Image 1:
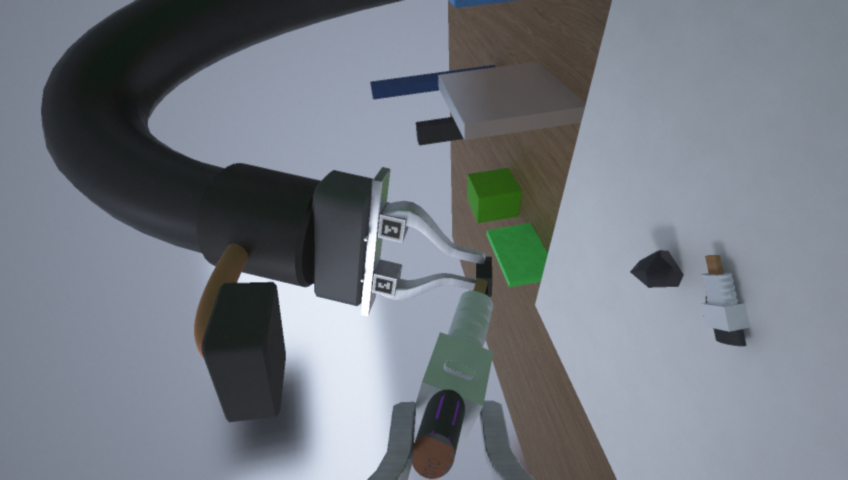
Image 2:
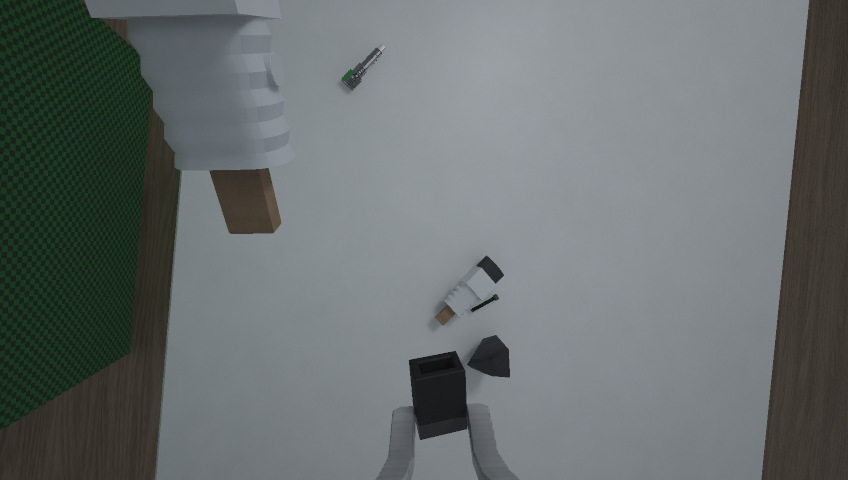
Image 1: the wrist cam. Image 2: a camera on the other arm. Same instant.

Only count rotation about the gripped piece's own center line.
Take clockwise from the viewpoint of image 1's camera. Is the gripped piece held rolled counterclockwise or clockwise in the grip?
Clockwise

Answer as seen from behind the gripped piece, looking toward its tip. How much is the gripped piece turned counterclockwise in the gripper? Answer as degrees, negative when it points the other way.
-13.5

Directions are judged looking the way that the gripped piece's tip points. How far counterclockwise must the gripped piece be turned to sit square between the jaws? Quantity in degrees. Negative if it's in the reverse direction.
13.5
